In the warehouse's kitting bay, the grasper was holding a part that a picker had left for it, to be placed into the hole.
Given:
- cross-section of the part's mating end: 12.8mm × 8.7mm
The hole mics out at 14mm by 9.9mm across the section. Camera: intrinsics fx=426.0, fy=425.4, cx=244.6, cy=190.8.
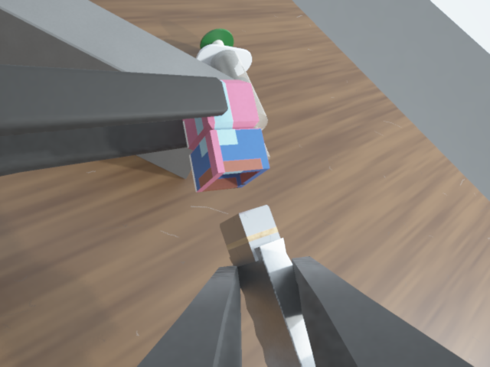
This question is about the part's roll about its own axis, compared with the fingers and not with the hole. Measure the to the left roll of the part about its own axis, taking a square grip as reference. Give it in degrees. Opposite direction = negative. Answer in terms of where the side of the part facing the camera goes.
-29
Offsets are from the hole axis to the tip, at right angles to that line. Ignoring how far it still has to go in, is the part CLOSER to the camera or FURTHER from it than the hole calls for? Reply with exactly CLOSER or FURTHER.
FURTHER
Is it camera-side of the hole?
No.
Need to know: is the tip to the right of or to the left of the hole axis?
Right
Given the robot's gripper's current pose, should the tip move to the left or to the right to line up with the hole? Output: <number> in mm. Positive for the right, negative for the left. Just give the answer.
-1.1
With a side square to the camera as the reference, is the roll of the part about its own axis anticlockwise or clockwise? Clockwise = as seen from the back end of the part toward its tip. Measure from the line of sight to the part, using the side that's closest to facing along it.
Clockwise
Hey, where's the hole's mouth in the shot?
[231, 180]
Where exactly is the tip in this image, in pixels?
[242, 214]
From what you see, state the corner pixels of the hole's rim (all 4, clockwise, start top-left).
[203, 190], [222, 174], [260, 170], [238, 186]
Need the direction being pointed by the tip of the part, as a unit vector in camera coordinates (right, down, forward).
[-0.33, -0.93, 0.13]
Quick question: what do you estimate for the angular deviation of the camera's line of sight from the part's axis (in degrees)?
85 deg
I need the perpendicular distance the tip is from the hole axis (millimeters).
6.6 mm
